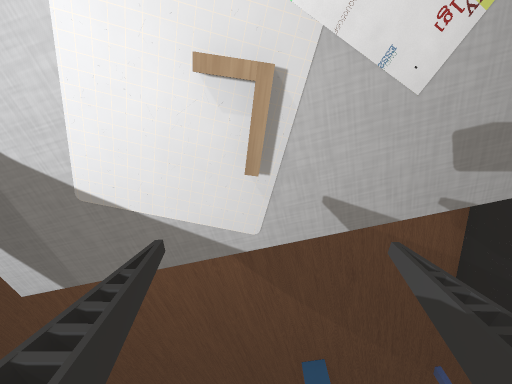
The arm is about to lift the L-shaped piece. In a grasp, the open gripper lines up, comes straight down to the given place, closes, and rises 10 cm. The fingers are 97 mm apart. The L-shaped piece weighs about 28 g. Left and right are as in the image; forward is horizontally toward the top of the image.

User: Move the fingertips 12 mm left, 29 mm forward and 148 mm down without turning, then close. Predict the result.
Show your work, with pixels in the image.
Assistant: Open fingertips: (203, 121) and (302, 123)
Their height above the table: 10 mm
Way in: clear.
The fingers overlap it by 11 mm from their tips.
Width at the pads: 15 mm
Once gripped, the pads press on it about 5° from head-on.
Weight: about 28 g
Center of mass: (247, 105), 18 mm horizontally from the middle of where it's gripped
The pads can hold that.
Answer: It's held firmly, and lifts cleanly.

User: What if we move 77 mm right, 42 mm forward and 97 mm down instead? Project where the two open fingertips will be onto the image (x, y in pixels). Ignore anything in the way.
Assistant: (306, 114) and (436, 116)

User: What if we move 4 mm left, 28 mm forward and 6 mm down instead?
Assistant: (146, 181) and (389, 183)

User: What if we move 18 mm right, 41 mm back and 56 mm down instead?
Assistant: (226, 239) and (357, 241)
